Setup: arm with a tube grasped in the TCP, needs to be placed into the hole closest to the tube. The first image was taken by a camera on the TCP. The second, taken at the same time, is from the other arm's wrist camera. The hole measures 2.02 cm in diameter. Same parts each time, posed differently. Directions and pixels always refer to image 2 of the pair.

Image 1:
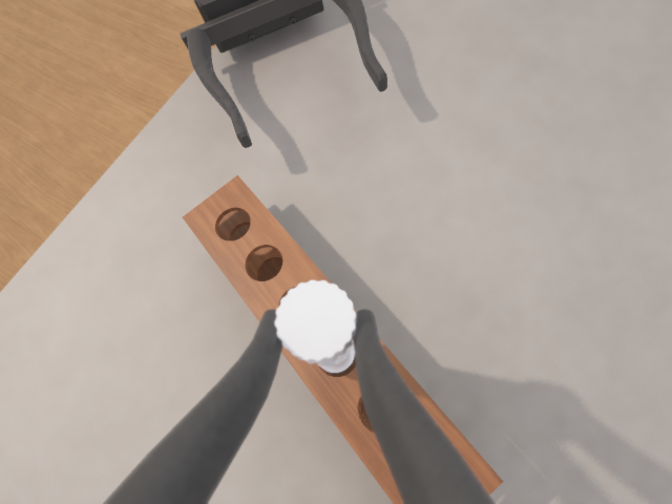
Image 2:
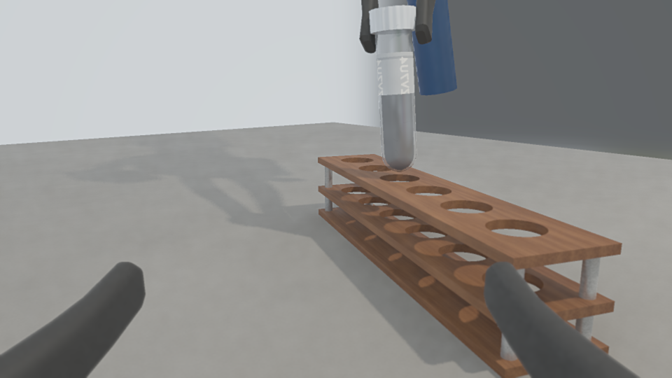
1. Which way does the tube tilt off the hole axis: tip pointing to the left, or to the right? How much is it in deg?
4° right
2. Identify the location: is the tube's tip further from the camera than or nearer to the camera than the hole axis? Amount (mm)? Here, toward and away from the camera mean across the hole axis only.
0.4 mm further
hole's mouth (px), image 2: [399, 178]

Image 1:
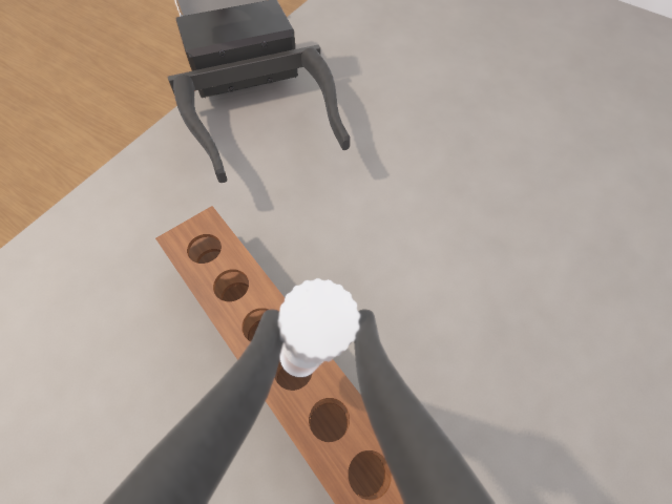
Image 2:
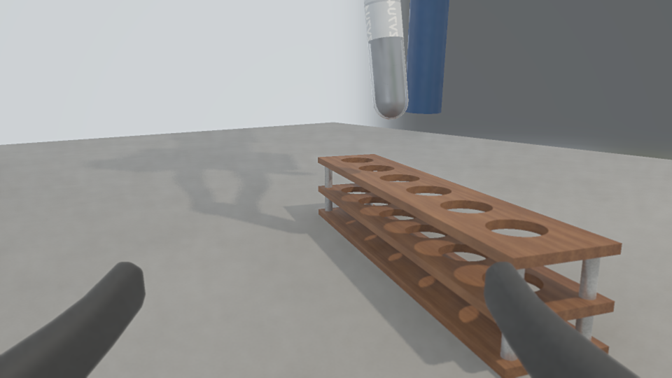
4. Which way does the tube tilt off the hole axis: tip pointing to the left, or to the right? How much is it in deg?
6° right
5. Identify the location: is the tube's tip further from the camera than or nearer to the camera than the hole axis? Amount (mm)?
1.9 mm further
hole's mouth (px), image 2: [399, 178]

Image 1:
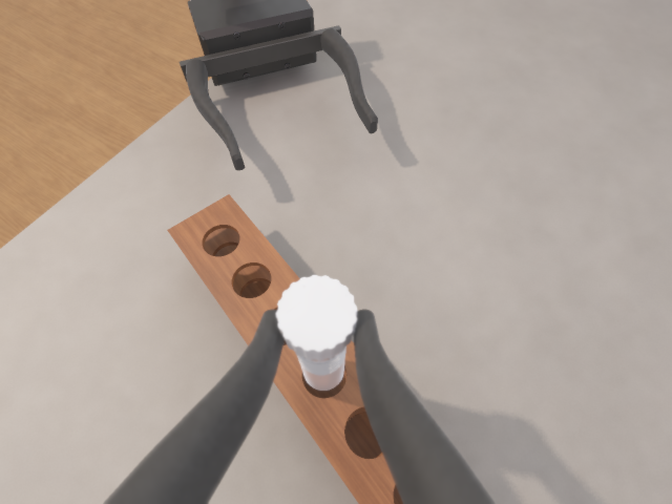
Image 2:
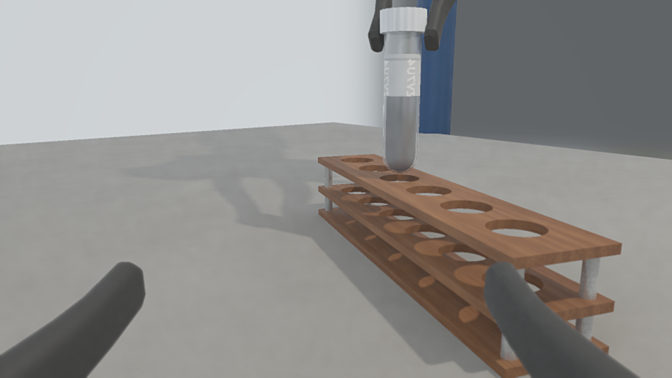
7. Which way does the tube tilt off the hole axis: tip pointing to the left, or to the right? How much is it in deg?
0°
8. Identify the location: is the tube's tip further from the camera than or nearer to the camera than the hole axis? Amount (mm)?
0.0 mm
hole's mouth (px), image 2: [399, 178]
